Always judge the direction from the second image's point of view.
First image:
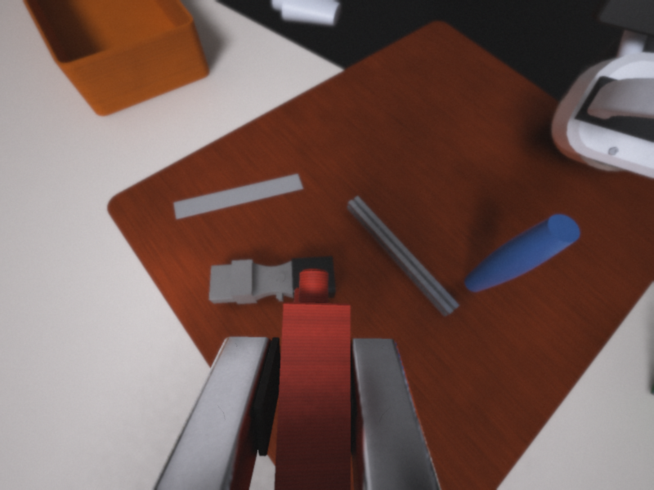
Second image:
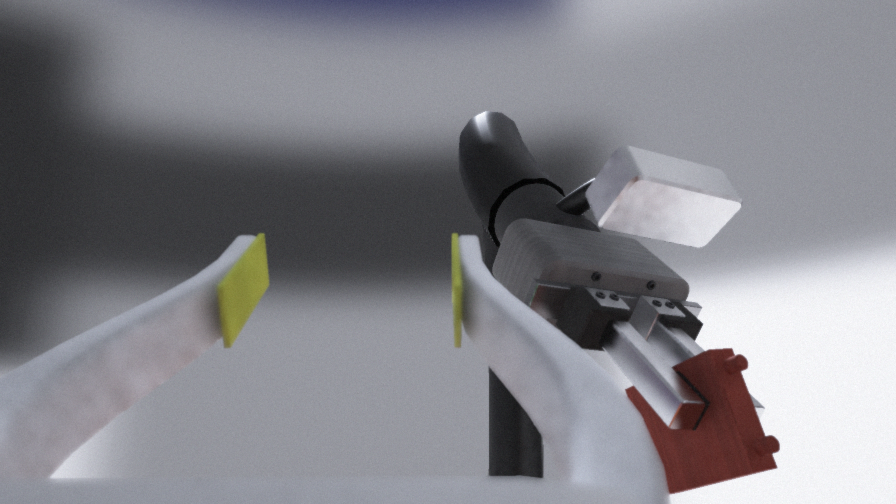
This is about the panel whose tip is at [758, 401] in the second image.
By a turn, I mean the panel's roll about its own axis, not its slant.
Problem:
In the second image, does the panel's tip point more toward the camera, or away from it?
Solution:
toward
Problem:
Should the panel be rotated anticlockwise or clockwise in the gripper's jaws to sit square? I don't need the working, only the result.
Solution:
clockwise
